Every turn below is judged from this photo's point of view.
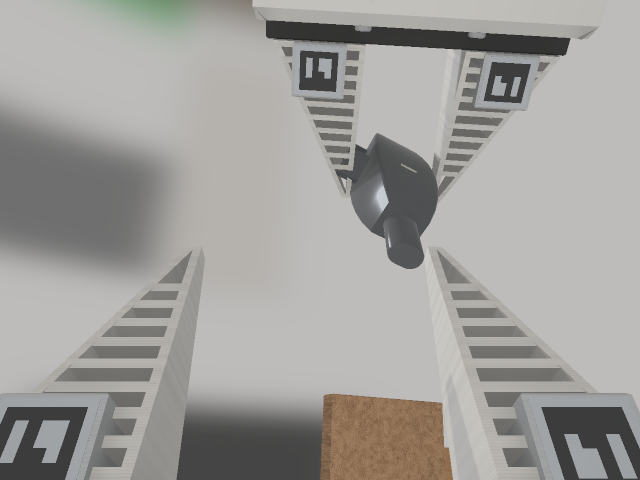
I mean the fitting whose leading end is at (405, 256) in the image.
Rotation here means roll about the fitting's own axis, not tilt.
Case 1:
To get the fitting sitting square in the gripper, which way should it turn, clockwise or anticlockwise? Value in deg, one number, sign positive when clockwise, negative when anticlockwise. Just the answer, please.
-23.8
